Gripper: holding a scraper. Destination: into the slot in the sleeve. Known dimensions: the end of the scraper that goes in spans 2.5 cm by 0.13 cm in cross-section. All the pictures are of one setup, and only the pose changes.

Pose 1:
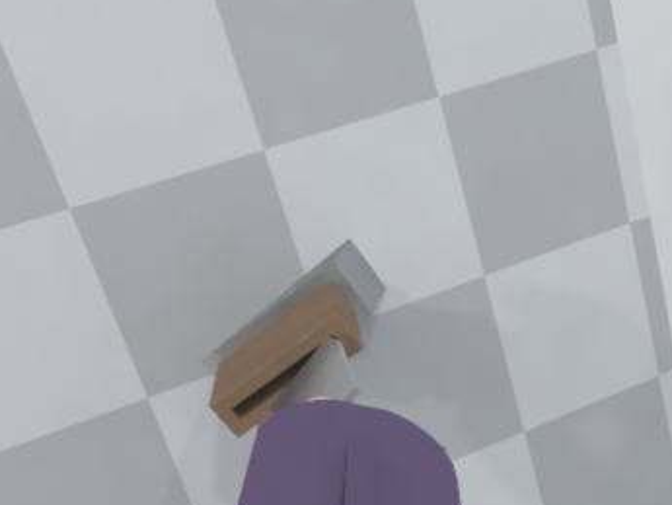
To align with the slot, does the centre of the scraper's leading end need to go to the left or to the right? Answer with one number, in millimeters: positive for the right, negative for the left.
-2
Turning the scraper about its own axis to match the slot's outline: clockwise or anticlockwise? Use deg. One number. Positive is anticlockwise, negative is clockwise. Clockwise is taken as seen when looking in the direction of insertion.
-14.0
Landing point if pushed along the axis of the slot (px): x=296, y=375

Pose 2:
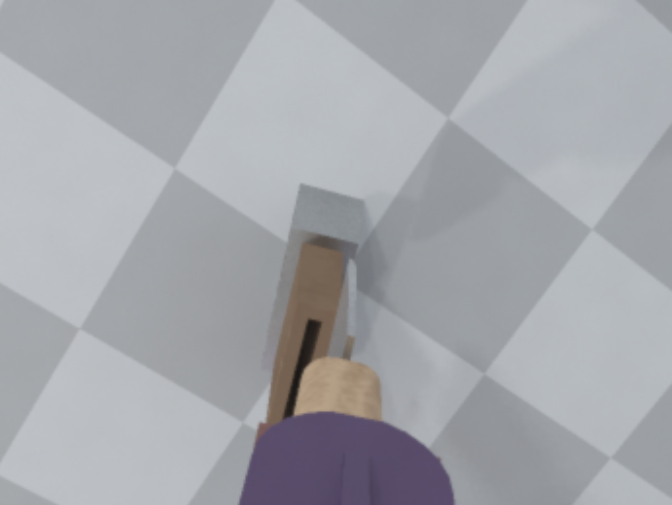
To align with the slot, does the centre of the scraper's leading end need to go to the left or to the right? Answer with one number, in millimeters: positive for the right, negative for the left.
-7
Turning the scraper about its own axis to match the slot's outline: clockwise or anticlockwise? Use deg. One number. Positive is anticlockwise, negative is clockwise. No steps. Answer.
-1.9
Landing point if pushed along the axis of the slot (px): x=339, y=303

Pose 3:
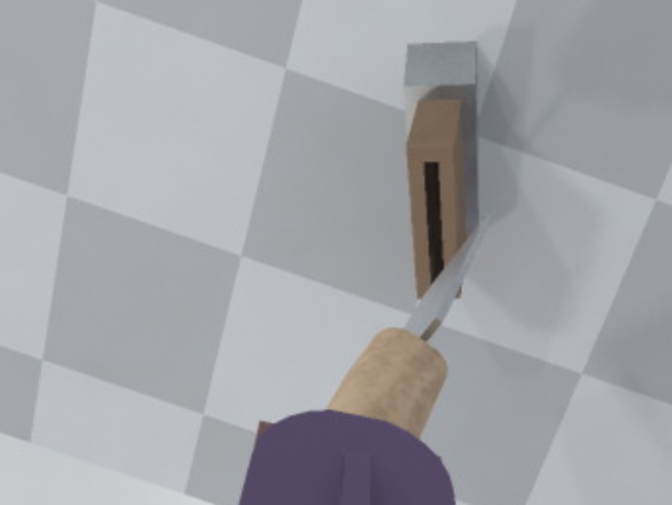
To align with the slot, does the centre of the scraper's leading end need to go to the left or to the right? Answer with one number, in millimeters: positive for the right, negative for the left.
-5
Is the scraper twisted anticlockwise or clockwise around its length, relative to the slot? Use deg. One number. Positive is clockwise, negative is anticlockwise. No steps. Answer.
35.9
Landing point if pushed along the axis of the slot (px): x=459, y=226

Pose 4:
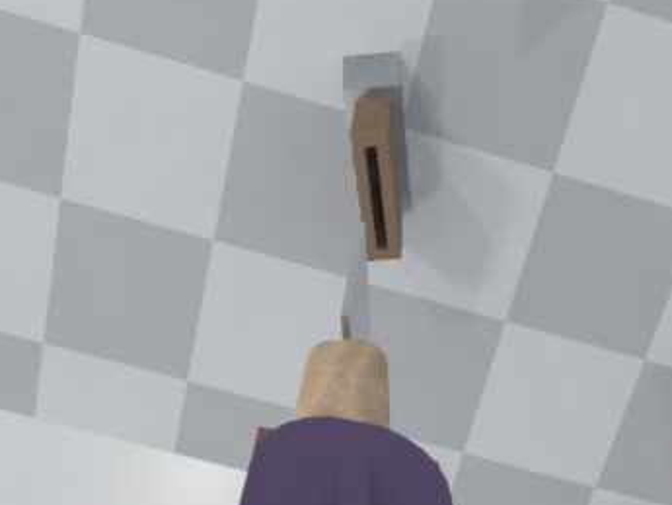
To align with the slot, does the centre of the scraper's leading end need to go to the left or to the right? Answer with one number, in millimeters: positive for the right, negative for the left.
1
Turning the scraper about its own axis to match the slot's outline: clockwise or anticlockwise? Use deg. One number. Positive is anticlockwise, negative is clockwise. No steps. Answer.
3.9
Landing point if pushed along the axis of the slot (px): x=374, y=171

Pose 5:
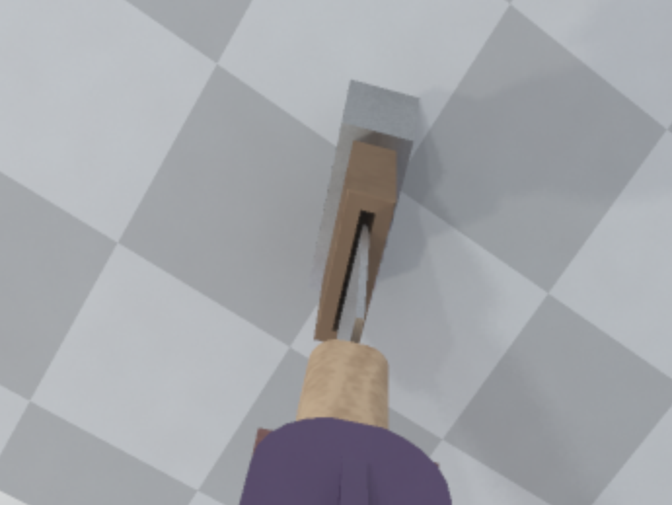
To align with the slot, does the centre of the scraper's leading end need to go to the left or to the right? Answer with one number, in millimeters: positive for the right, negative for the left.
0
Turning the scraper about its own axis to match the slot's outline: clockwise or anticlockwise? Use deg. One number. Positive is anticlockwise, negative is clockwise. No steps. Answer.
0.0
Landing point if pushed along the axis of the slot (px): x=352, y=274

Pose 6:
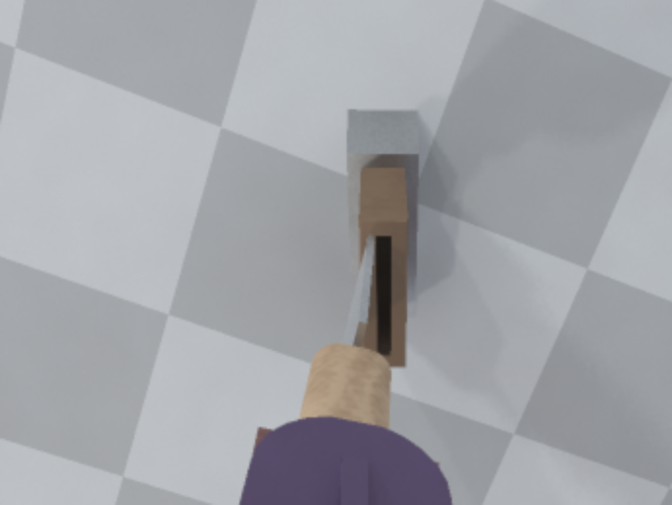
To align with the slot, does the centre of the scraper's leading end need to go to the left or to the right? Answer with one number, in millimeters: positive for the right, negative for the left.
5
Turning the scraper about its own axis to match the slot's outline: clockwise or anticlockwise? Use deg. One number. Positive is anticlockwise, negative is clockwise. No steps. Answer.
13.7
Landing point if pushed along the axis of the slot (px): x=358, y=281

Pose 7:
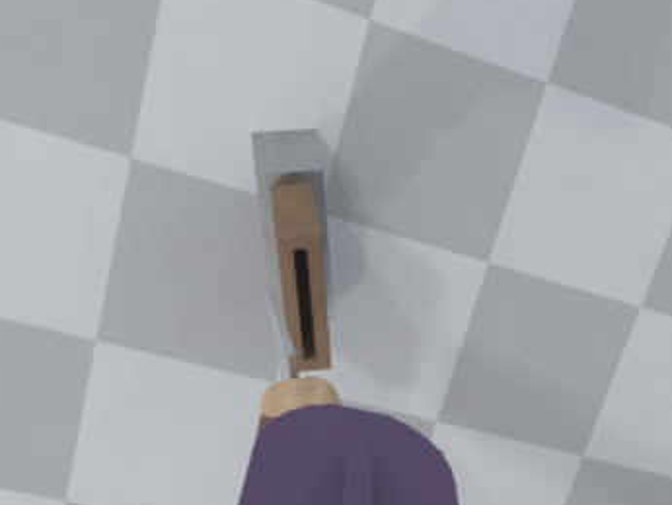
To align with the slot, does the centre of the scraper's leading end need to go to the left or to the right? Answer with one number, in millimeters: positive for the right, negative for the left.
7
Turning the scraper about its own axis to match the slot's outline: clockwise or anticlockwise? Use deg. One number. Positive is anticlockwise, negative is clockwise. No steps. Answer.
-1.4
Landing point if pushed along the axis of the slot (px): x=274, y=309
